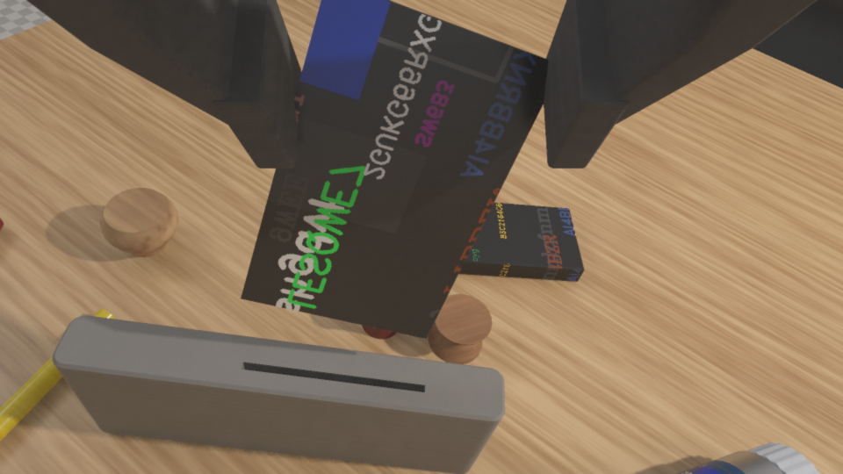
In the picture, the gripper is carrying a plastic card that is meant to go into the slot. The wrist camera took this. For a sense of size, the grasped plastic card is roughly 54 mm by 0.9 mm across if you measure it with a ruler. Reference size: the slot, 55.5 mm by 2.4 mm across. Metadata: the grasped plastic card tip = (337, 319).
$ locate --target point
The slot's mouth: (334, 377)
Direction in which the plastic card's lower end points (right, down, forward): [-0.35, 0.80, 0.49]
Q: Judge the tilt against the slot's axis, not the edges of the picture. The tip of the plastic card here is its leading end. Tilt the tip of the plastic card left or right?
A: Right
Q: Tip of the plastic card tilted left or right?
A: Left
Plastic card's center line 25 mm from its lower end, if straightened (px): (340, 267)
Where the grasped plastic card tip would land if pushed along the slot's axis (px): (334, 354)
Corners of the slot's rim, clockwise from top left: (243, 361), (425, 385), (424, 392), (240, 369)
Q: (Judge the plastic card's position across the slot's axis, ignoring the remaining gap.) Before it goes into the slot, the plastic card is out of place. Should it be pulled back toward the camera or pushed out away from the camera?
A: Pulled back
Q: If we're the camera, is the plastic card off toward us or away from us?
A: away from us
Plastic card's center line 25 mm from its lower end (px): (364, 249)
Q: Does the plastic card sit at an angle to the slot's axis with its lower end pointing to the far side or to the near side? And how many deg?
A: 18° to the near side
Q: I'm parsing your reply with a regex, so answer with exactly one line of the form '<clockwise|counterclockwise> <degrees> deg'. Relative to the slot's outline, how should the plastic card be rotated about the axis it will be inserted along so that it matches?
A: clockwise 5 deg
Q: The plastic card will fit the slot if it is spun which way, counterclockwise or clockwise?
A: clockwise
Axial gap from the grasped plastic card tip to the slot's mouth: 21.2 mm
